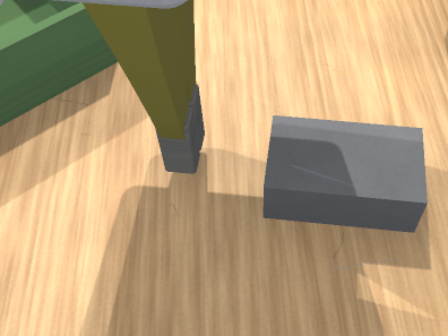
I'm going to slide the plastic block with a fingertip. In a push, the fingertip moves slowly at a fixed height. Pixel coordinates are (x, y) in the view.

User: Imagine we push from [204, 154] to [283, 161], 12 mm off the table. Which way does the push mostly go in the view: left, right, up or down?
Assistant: right

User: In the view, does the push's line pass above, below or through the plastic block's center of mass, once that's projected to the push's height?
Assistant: Through it

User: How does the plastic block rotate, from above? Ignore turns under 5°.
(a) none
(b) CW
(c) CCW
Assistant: a
